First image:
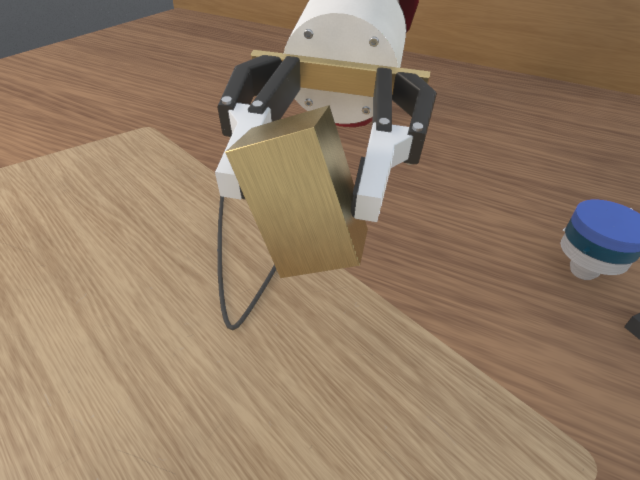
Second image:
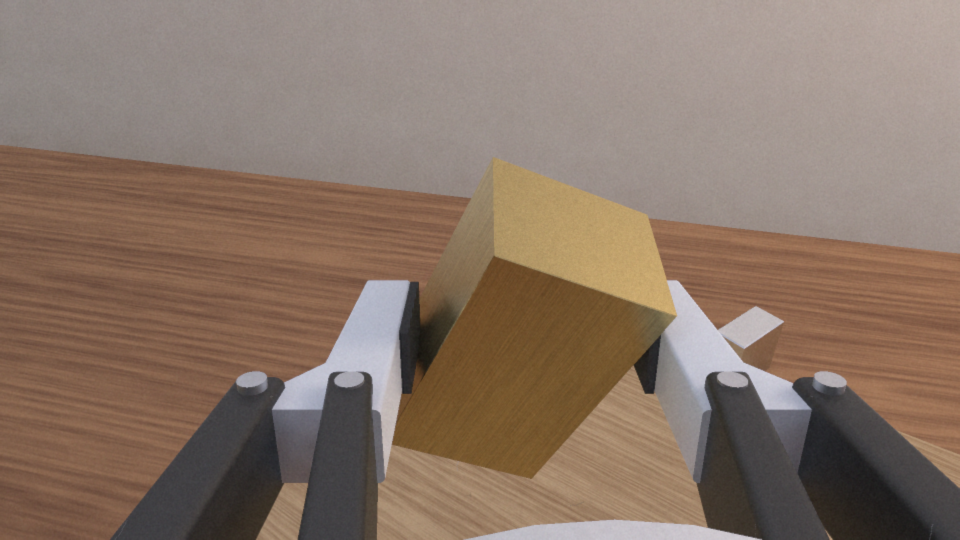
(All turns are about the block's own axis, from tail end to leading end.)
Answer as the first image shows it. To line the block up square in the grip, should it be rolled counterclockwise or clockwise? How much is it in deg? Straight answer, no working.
clockwise, 23°
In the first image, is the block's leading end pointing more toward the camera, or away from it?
toward
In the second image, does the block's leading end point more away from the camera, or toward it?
away
